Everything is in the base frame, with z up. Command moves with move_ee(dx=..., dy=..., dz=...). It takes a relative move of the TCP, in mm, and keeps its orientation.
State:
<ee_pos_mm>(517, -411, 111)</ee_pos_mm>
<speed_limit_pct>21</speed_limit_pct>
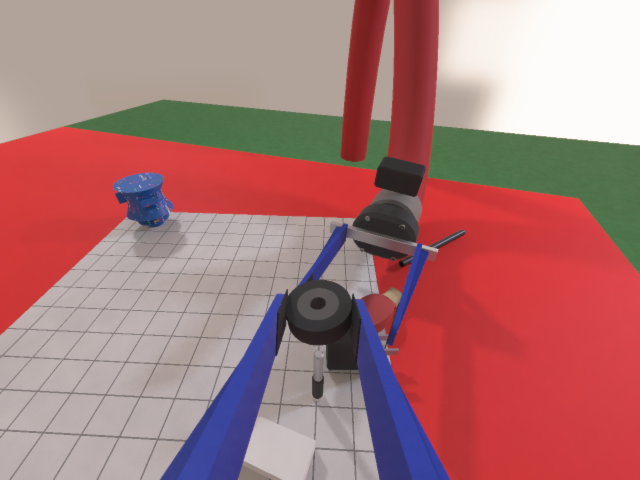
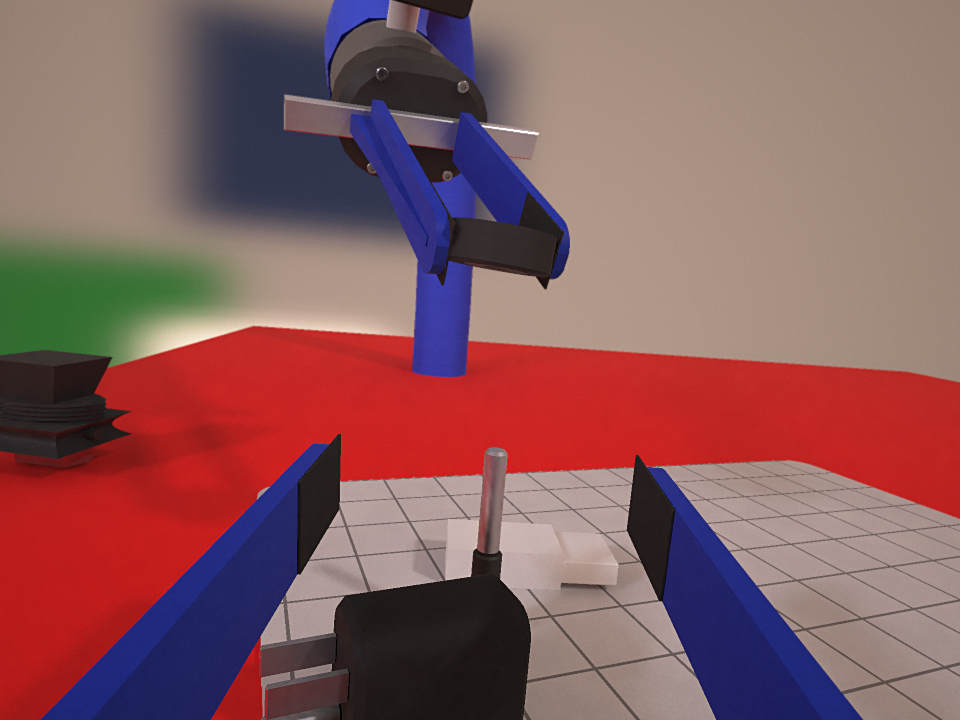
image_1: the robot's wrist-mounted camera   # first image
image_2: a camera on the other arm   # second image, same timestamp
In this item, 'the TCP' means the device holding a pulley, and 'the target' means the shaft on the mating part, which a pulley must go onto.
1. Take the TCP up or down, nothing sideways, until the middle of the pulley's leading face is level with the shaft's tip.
move_ee(dx=0, dy=0, dz=-50)
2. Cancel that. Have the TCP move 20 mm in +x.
move_ee(dx=20, dy=0, dz=0)
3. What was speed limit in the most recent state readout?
21%
